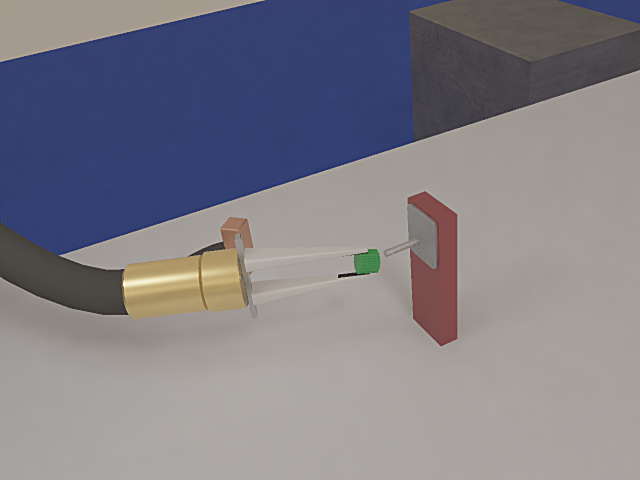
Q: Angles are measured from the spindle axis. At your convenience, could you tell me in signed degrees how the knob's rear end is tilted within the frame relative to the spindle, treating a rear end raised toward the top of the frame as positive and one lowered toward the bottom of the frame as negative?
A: +18°

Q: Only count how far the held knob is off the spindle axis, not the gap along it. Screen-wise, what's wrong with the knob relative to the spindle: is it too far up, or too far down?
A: It's too far down on the screen.
